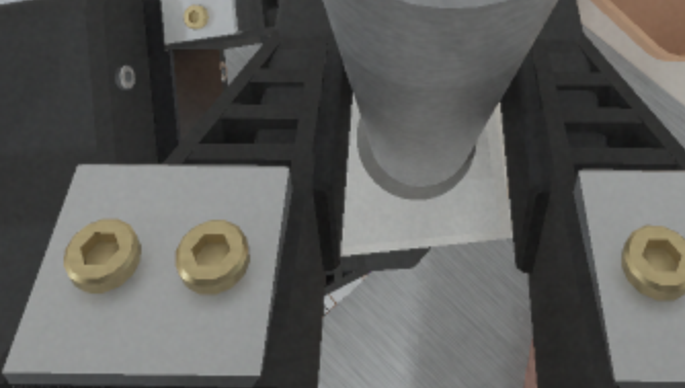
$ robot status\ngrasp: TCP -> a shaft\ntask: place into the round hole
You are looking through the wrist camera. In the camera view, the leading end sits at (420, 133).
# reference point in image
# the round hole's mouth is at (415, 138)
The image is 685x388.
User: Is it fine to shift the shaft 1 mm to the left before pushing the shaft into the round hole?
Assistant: No. Swing the shaft's tail end 8° to the left and 14° toward the bottom of the picture, pivoting on its leading end. Then make that move, and guide it straight in.
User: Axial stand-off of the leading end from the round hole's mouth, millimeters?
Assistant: Hard to tell from nearly end-on: roughly 0 to 12 mm. A look from the side would help.
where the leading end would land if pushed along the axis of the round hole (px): (423, 131)
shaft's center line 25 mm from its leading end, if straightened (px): (397, 149)
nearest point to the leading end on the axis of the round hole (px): (412, 140)
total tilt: 16°
